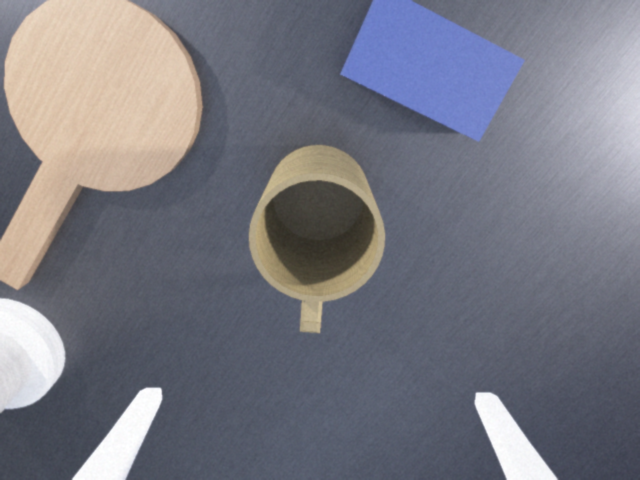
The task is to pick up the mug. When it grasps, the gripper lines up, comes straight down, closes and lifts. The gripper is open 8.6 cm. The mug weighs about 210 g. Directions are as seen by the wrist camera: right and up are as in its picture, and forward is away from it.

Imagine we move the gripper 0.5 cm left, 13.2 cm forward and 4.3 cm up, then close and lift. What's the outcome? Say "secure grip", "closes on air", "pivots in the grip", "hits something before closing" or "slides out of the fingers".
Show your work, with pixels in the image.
Open fingertips: (231, 237) and (388, 239)
Their height above the table: 8.9 cm
Way in: clear.
The fingers overlap it by 0.9 cm from their tips.
Width at the pads: 7.0 cm
Once gripped, the pads press on it head-on.
Weight: about 210 g
Center of mass: (317, 221), 0.4 cm horizontally from the middle of where it's gripped
The pads can hold that.
Answer: secure grip
